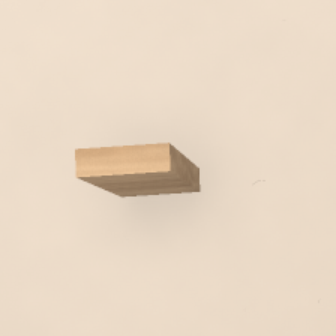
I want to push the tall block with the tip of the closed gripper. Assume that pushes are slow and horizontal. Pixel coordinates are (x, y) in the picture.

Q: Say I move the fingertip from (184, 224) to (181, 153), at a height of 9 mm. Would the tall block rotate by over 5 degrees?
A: Yes
